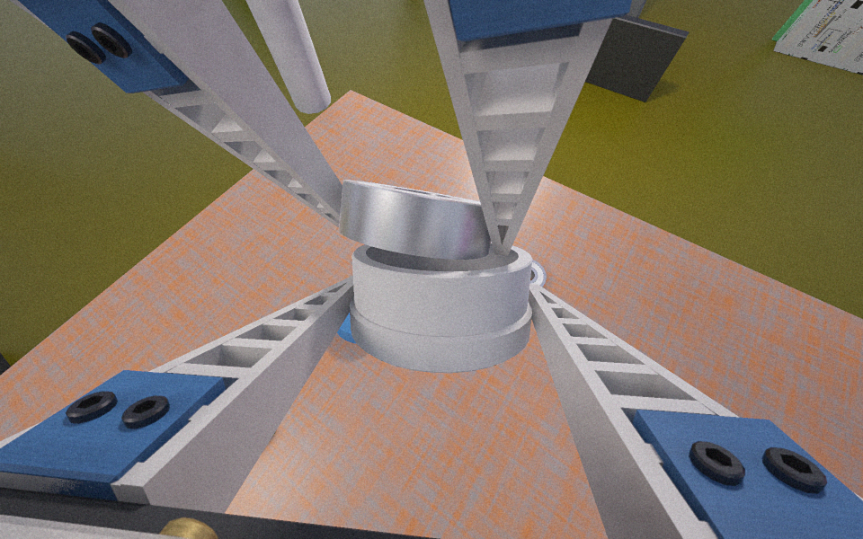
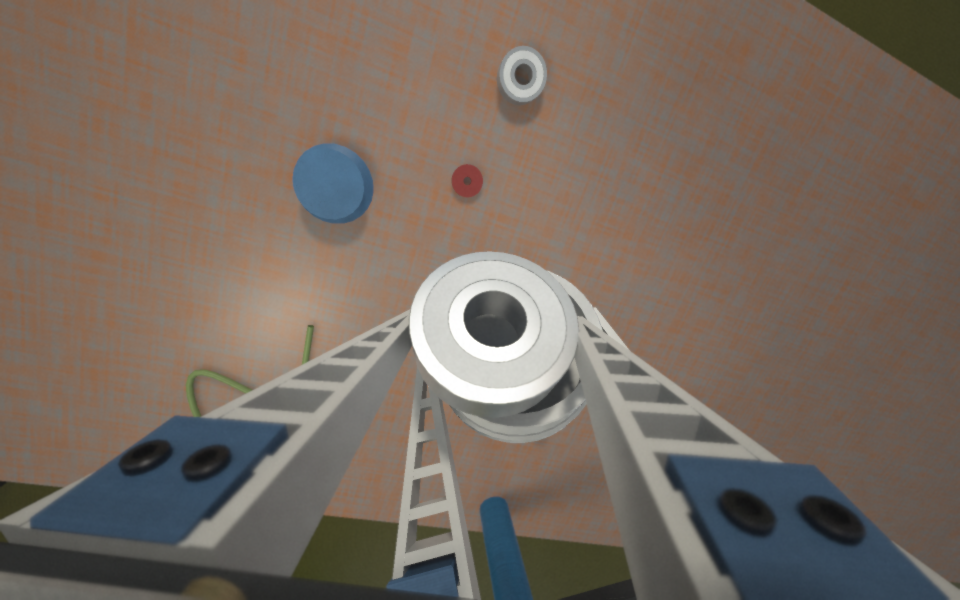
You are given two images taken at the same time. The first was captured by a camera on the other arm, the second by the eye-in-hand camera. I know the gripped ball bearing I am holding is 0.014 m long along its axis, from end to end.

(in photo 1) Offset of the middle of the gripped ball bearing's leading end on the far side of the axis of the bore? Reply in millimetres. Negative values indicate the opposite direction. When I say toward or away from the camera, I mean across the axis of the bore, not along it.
0.5
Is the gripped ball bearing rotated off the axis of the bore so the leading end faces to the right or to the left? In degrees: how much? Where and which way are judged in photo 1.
9 degrees left
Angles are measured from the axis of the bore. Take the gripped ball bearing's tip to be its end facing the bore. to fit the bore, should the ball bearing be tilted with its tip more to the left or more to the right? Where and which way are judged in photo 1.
right
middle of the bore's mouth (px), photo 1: [441, 250]
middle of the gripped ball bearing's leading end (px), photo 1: [415, 238]
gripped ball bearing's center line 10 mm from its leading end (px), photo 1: [420, 204]
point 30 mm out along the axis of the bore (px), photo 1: [444, 143]
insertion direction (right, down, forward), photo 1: [-0.02, 0.96, 0.27]
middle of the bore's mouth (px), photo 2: [515, 336]
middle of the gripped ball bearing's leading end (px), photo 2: [490, 339]
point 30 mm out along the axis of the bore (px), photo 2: [519, 286]
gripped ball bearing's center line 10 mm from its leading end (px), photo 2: [493, 324]
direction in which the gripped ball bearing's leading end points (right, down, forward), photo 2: [-0.07, 0.51, 0.85]
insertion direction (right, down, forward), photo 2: [0.06, 0.47, 0.88]
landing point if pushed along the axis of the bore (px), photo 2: [490, 343]
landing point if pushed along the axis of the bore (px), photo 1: [415, 249]
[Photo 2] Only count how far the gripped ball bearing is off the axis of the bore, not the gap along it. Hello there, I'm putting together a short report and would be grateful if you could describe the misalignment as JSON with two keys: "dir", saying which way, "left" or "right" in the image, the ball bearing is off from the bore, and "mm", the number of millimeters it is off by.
{"dir": "left", "mm": 7.6}
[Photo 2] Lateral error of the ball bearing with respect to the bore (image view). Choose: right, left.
Left
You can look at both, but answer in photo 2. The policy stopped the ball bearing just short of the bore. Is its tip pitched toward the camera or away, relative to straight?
Its tip is pitched toward the camera.
